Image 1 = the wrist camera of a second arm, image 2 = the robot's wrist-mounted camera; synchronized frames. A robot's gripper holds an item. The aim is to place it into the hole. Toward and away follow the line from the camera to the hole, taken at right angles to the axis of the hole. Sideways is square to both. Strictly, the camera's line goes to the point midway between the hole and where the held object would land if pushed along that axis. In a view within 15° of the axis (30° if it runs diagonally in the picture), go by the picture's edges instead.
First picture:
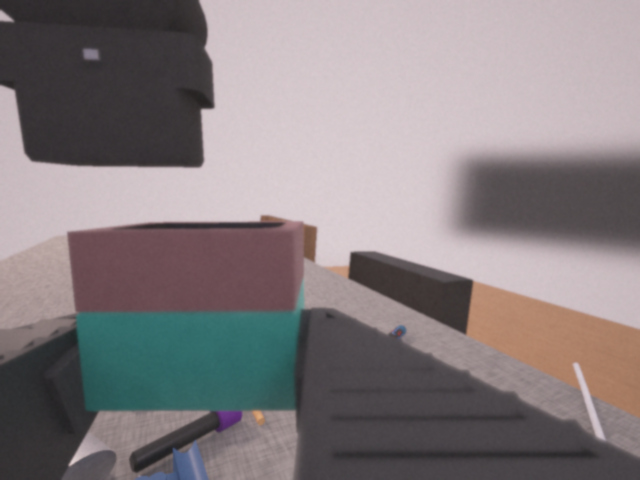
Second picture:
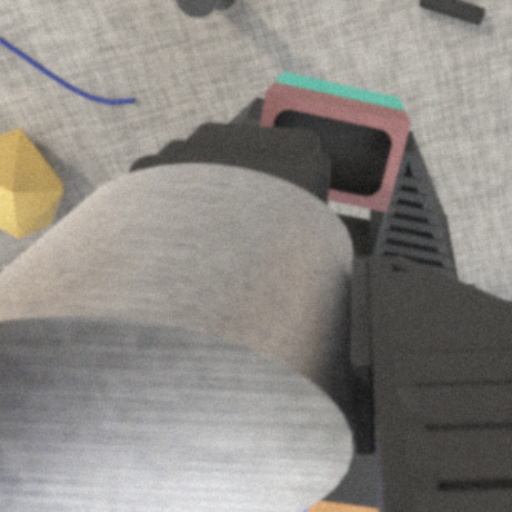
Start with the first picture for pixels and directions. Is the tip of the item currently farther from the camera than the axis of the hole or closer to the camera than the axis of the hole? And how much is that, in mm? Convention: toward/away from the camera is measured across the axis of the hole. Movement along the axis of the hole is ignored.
farther, 7 mm

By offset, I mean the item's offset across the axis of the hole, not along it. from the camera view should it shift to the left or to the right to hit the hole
to the right

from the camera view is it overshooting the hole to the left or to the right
to the left

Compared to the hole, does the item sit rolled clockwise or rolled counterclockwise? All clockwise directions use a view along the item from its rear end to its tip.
counterclockwise

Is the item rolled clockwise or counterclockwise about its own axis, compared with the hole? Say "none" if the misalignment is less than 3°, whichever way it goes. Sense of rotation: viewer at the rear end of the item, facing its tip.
counterclockwise

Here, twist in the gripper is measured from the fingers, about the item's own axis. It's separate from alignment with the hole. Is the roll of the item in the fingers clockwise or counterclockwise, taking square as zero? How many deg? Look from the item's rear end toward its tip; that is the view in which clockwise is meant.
clockwise, 7°

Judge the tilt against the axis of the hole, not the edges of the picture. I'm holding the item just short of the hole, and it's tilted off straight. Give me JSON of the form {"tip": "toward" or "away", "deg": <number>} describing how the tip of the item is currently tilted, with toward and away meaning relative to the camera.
{"tip": "away", "deg": 3}

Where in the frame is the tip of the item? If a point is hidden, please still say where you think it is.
x=126, y=165

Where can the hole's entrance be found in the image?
x=208, y=225

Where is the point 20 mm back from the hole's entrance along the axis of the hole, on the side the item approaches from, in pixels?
x=203, y=129

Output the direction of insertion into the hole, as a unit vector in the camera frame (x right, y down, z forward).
[0.01, 0.99, 0.12]

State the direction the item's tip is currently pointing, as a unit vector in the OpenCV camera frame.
[0.00, 0.99, 0.17]

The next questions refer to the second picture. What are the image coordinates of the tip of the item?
x=259, y=156

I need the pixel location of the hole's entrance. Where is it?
x=328, y=154

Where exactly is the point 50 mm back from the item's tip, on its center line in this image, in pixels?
x=195, y=284

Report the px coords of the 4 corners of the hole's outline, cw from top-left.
x=276, y=106, x=395, y=132, x=378, y=199, x=263, y=175

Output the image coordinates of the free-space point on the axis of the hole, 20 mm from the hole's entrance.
x=324, y=181

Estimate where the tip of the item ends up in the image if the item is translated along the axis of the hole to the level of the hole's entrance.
x=268, y=141

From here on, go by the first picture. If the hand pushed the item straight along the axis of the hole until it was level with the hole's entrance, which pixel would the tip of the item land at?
x=131, y=225

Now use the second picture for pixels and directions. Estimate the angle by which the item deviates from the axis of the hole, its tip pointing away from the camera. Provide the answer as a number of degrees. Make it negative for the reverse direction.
-3

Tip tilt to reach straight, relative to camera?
3° away from the camera.
